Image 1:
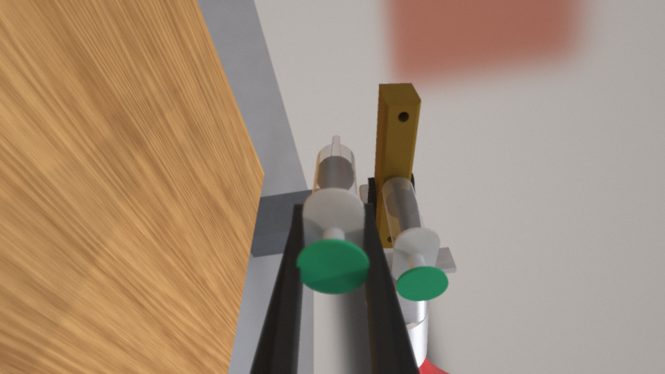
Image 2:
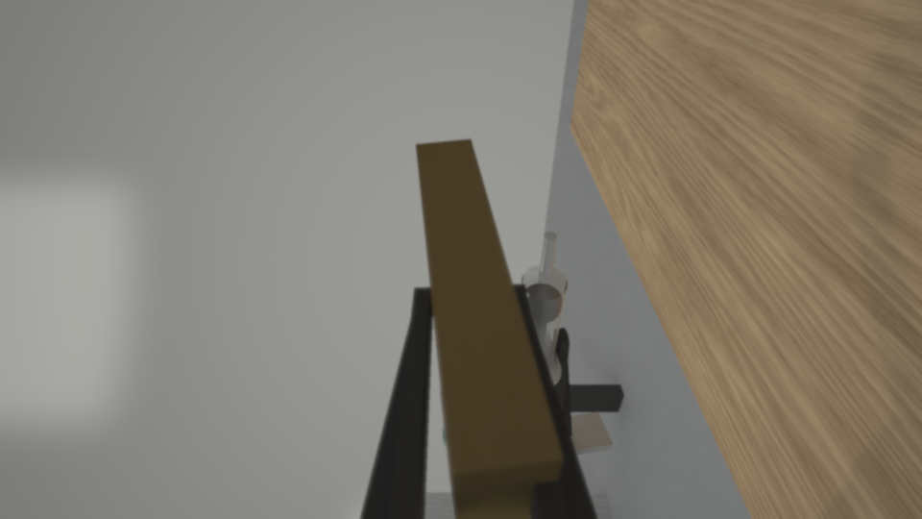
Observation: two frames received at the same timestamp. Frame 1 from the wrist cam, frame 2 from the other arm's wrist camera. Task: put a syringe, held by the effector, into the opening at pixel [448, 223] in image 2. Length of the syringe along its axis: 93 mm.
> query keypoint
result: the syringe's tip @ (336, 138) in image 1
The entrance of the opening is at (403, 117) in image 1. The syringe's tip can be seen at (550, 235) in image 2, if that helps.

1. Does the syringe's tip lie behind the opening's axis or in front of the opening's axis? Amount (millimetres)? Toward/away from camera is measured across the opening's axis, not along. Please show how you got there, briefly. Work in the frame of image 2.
Image 2: leading end at (550, 235), opening at (448, 223)
Image 1: leading end at (336, 138), opening at (403, 117)
Let g be the gap along the axis, d the offset away from image 2's camera, and s the offset to the right in image 2
s ≈ 36.0 mm
In image 2 it looks 6.6 mm out along the axis: 0.78 g - 0.62 d + 0.09 s = 6.6
In image 1 it looks -3.8 mm out along the axis: 0.45 g - 0.87 d - 0.21 s = -3.8
Solving: g = 1.5 mm, d = -3.6 mm
=> In front, 3.6 mm

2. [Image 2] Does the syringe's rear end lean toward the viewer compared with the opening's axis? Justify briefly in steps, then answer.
Leading end at (550, 235)
50 mm back along its center line: (539, 319)
If it were straight, that would be at (539, 326)
The difference has a component of 6.2 px away from the viewer
At about 1.85 px/mm, that's 6.2 / 1.85 = 3.4 mm
Its rear end leans asin(3.4 / 50) = 4° that way, so its leading end points toward the viewer
=> No
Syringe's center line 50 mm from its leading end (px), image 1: (334, 190)
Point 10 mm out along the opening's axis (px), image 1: (407, 125)
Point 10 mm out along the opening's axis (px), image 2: (449, 244)
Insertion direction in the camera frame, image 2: [-0.04, -0.73, -0.68]
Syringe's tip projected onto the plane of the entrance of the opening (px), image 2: (551, 231)
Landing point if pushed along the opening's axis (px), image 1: (336, 137)

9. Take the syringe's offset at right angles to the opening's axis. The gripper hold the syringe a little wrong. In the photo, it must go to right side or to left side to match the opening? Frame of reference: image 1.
Right side

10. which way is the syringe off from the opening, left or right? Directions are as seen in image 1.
left

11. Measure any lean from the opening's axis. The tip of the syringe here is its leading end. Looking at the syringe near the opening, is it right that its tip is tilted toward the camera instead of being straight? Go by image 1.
No
